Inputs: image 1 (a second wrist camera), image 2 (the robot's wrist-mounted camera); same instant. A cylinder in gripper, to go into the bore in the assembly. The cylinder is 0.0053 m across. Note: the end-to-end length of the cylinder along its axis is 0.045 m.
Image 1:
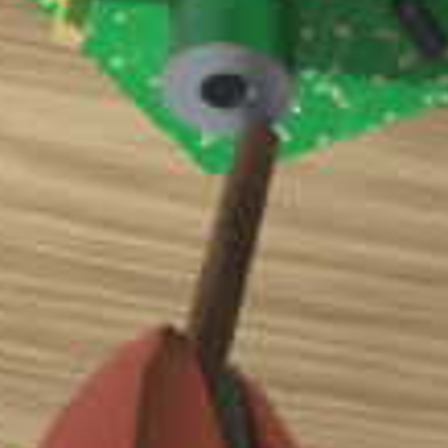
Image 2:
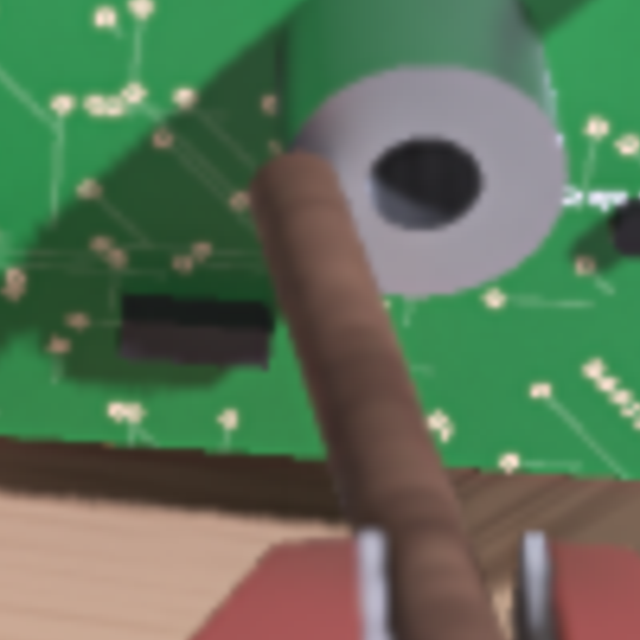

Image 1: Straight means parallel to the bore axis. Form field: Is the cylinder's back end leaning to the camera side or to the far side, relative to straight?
The back end leans 5° to the camera side.
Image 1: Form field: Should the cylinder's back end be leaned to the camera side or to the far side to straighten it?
The back end should be leaned 5° to the far side.
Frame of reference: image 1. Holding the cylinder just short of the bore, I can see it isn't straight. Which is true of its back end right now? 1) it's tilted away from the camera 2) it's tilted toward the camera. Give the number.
2
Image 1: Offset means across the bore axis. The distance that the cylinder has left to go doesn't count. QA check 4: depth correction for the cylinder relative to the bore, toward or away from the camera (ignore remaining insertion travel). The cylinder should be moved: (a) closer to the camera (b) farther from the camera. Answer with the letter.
a
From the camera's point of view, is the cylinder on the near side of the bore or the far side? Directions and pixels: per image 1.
The far side.
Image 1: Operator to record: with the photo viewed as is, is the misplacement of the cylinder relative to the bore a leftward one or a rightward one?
Rightward
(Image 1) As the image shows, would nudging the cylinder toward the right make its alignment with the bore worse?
Yes
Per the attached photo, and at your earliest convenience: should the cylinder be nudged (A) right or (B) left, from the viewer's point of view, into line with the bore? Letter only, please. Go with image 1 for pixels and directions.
B
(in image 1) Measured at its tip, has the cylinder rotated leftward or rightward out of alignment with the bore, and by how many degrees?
Rightward, 7°
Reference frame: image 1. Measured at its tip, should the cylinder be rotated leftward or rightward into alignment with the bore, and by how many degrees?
Leftward, 7°
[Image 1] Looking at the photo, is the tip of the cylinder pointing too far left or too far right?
It's pointing too far right.
